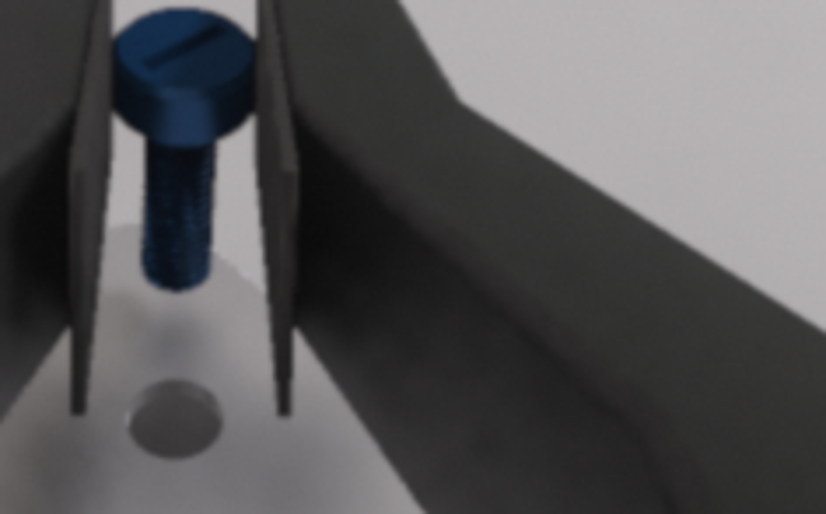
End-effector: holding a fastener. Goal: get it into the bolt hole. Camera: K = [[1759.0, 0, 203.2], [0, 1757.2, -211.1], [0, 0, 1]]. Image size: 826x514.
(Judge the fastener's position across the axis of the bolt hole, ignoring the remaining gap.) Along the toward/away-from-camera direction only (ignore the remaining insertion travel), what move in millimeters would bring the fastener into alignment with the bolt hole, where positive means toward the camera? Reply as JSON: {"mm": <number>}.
{"mm": 11.5}
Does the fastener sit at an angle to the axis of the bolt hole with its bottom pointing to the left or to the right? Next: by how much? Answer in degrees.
2° left
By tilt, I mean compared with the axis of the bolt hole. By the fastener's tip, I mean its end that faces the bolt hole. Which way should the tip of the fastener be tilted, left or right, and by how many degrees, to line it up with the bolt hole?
Right, 2 degrees
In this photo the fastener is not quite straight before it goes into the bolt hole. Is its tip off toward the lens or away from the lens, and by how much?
Toward the lens, 2°
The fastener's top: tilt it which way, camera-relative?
Toward the camera.
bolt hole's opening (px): (174, 418)
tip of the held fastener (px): (175, 268)
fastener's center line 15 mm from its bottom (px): (181, 126)
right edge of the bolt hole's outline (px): (223, 418)
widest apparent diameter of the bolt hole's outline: 97 px
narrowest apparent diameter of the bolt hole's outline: 80 px
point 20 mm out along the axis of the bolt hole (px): (175, 232)
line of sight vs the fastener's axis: 45°
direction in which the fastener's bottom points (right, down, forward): [-0.04, 0.87, 0.49]
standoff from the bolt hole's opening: 4.2 mm
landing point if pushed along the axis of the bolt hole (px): (175, 304)
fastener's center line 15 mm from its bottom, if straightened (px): (176, 131)
